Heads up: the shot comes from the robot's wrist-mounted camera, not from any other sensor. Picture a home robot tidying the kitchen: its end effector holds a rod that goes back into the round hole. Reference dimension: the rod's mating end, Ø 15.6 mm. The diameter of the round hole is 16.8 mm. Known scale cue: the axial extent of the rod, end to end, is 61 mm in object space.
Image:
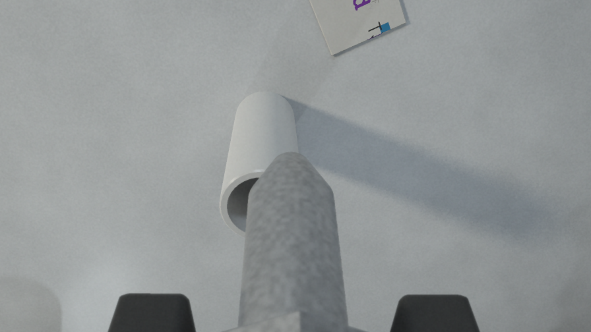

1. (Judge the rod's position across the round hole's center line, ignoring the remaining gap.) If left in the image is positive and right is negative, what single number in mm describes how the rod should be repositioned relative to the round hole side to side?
+6.3 mm

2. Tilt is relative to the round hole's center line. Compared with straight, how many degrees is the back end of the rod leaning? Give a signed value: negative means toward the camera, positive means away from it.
+15°

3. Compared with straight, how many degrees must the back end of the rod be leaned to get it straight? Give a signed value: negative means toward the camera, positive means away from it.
-15°

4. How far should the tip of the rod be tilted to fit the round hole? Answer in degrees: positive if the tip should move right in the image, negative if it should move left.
-2°

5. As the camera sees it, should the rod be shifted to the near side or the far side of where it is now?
the far side

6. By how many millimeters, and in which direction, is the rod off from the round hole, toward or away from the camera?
17.9 mm toward the camera

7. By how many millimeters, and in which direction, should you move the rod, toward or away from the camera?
17.9 mm away from the camera
